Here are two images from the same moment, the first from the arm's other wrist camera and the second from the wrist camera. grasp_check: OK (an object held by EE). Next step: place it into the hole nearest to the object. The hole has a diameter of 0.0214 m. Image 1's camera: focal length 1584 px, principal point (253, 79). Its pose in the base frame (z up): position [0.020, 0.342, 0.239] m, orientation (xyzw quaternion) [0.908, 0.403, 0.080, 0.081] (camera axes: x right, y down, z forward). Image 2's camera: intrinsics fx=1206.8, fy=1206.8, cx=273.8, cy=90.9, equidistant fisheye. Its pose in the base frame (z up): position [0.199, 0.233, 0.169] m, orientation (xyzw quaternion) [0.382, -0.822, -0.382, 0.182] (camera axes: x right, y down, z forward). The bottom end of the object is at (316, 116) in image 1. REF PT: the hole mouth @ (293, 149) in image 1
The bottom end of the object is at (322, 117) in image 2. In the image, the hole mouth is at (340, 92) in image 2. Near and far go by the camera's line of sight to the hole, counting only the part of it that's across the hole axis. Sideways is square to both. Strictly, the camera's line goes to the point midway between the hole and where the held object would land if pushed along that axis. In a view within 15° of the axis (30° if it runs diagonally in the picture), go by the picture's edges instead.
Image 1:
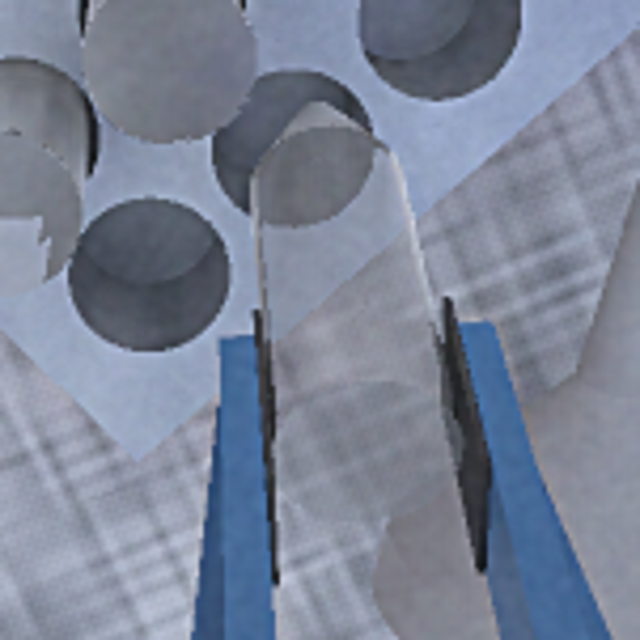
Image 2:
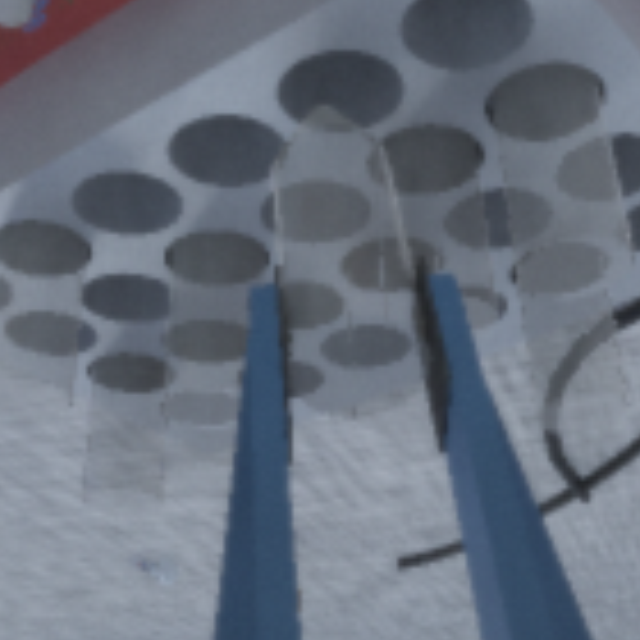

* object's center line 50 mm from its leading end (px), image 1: (356, 379)
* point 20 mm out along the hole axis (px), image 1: (311, 192)
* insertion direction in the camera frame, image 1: [-0.08, -0.21, 0.97]
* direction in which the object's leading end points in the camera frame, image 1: [-0.05, -0.52, 0.85]
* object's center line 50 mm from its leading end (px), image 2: (351, 314)
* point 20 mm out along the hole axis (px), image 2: (346, 190)
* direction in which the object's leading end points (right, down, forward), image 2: [-0.05, -0.52, 0.85]
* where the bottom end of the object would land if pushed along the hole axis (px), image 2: (322, 110)
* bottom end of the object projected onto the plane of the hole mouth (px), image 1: (315, 113)
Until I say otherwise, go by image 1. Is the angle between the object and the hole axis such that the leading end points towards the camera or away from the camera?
towards
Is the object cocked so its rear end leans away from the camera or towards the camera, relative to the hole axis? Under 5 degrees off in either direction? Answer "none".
away
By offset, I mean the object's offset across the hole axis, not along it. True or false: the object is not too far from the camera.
True
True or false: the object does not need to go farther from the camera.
False
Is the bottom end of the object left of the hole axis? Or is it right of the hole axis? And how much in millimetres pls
right, 5 mm
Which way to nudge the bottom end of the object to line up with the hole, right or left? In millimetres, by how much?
left, 5 mm
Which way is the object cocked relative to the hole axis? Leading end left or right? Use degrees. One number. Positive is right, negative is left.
9
